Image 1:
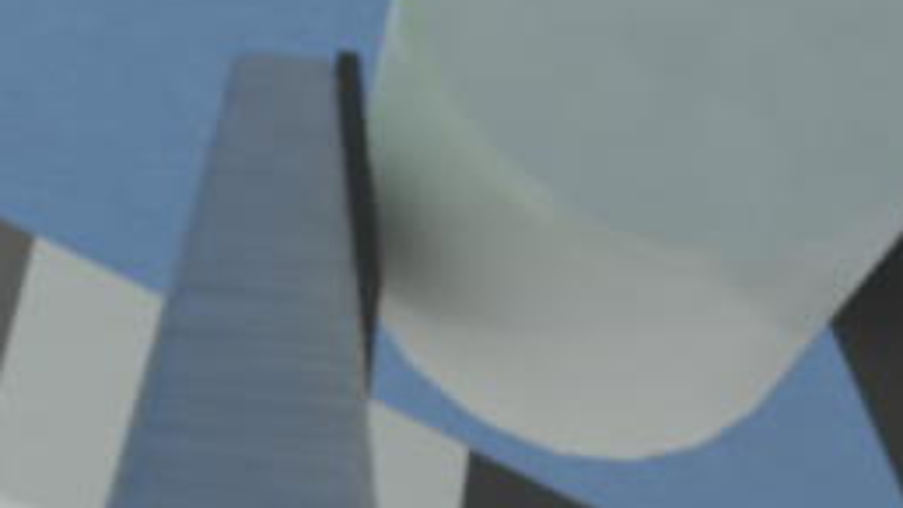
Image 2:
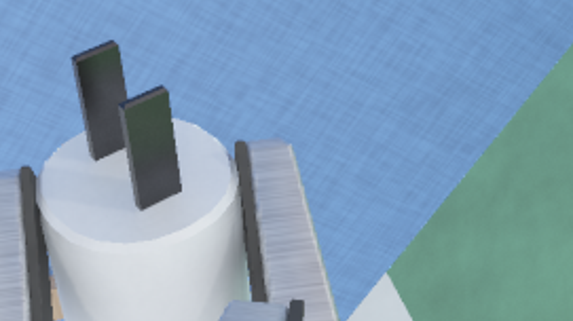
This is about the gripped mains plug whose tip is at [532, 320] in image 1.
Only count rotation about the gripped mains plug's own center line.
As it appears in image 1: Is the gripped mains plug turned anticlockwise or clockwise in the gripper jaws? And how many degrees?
Clockwise, 27°

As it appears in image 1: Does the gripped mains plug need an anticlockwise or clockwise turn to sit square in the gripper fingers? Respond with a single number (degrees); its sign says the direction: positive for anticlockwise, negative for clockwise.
27

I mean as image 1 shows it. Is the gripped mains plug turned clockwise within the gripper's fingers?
Yes

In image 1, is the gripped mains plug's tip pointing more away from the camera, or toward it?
Away
